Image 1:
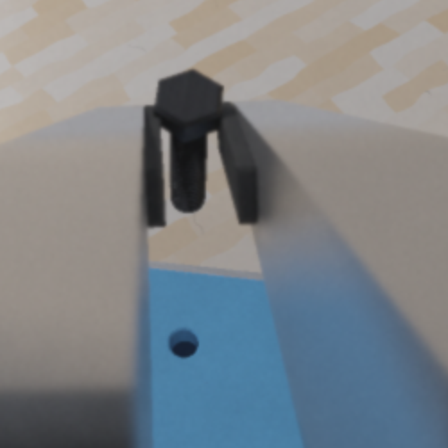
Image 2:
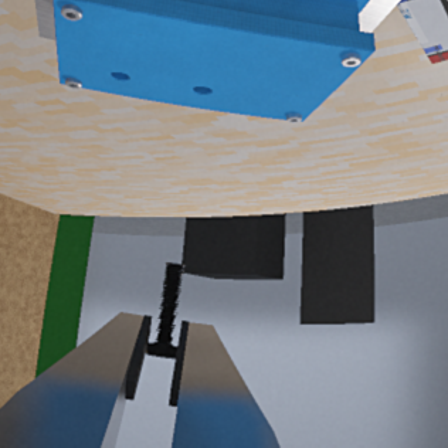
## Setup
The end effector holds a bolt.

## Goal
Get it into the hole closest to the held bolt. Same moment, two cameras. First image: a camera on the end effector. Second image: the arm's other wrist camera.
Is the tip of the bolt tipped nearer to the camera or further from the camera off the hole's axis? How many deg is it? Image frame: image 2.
3° further
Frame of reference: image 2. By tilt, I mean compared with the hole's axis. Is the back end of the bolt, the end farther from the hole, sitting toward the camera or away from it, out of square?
Toward the camera
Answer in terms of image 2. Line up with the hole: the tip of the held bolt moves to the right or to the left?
Right
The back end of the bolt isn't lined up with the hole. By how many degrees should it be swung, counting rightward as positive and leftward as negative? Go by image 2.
+2°
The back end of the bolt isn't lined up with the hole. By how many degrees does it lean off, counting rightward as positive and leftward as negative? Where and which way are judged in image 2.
-2°
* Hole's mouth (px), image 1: (183, 343)
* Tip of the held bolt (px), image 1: (187, 198)
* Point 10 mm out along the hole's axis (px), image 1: (181, 323)
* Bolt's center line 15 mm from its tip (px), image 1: (188, 150)
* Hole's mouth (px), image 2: (202, 90)
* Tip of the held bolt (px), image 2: (175, 264)
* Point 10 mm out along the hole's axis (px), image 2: (199, 118)
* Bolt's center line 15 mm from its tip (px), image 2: (168, 311)
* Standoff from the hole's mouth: 59 mm
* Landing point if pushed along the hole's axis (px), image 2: (192, 89)
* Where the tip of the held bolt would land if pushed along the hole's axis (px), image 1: (198, 345)
